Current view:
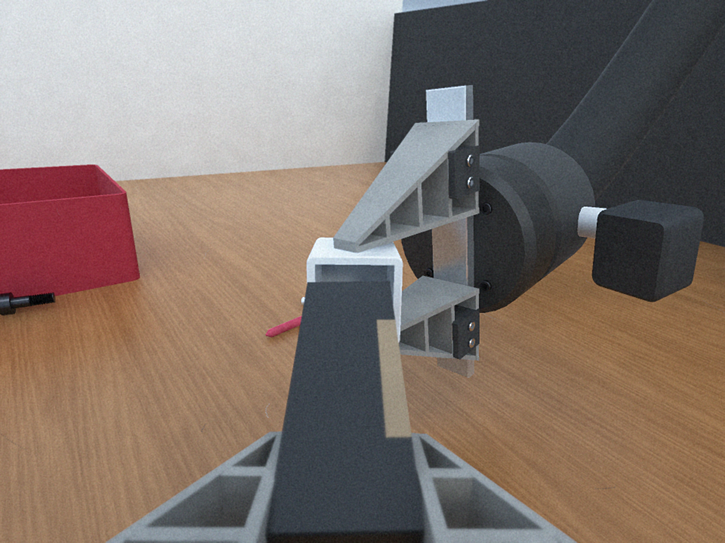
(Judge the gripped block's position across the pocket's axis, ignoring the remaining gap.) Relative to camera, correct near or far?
Near
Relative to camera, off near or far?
Far
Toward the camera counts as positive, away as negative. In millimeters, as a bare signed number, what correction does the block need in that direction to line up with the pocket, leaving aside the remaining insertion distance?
2
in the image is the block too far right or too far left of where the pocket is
too far left
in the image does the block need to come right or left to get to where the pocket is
right
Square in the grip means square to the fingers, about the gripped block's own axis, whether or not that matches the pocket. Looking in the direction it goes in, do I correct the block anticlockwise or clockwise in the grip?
clockwise
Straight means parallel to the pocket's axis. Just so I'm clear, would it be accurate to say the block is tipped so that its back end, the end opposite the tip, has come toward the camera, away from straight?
No
